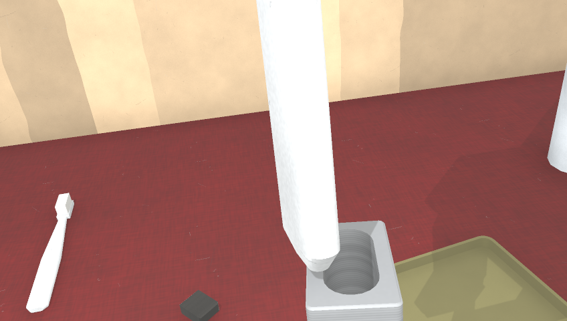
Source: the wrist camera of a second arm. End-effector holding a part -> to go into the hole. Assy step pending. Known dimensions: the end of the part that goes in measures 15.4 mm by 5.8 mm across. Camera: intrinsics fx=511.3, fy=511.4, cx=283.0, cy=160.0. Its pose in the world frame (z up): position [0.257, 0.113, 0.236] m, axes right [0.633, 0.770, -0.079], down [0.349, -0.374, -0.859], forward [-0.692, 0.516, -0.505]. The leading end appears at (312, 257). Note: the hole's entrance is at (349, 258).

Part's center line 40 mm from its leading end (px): (287, 9)
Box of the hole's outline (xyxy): [322, 229, 379, 294]
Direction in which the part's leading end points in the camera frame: [0.11, 0.94, 0.33]
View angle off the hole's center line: 54°
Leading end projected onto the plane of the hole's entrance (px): (313, 268)
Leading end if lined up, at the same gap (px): (348, 247)
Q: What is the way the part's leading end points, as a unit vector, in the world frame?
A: [0.16, -0.10, -0.98]
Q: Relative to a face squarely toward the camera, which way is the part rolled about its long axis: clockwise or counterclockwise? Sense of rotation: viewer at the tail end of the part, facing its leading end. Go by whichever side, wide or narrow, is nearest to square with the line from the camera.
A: Counterclockwise
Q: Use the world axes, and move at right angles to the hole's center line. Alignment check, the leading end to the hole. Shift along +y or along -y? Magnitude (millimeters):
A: +y, 6 mm
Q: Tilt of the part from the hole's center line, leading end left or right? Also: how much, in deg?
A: 0°
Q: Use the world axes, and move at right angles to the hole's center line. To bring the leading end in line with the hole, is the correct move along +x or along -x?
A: +x
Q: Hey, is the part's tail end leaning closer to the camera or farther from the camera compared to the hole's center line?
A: Farther
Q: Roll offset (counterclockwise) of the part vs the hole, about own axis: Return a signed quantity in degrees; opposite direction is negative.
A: +23
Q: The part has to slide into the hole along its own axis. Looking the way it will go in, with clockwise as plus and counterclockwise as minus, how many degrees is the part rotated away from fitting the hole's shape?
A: -23°
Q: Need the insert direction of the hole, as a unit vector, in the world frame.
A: [0.10, -0.04, -0.99]
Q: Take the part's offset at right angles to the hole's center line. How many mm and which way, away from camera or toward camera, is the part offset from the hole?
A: 2 mm toward the camera.
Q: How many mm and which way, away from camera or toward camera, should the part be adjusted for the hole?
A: 2 mm away from the camera.
